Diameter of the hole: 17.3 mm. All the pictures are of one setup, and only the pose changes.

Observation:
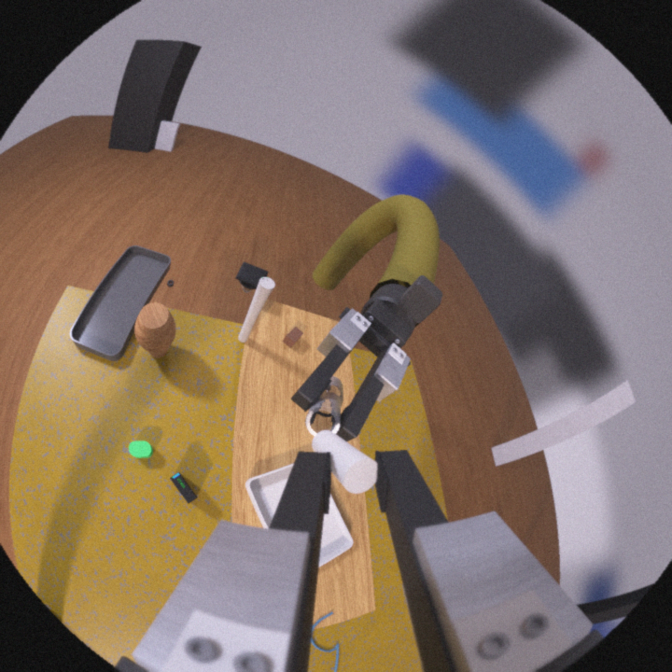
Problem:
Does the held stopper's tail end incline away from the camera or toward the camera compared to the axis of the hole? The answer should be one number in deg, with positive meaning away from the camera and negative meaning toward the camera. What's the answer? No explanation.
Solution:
-6.2

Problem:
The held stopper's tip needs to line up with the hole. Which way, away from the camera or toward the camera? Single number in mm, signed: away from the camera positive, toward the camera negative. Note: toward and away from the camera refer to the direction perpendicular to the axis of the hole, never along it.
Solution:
-3.9

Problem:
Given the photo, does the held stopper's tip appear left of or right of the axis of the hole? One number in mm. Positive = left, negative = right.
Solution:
-3.6

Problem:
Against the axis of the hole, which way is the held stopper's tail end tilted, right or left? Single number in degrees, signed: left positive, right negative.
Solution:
-25.1

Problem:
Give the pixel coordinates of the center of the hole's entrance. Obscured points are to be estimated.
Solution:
(322, 422)

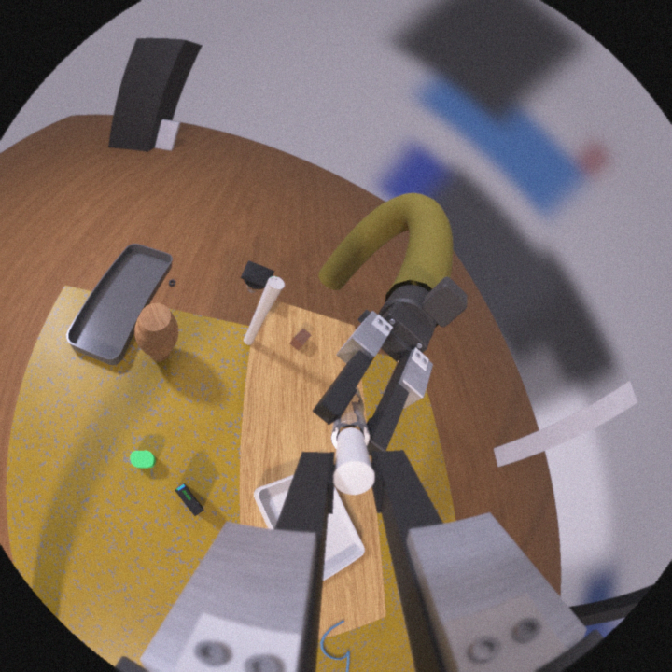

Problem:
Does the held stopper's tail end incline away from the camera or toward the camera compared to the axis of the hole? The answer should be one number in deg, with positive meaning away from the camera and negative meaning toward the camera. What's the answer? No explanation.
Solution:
0.0

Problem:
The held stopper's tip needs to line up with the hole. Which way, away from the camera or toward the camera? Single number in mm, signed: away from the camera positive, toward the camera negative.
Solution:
-0.1

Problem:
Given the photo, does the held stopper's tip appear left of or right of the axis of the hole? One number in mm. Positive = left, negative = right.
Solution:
0.0

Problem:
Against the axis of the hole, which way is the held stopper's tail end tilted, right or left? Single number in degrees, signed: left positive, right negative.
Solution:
0.0

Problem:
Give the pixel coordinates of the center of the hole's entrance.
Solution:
(350, 437)
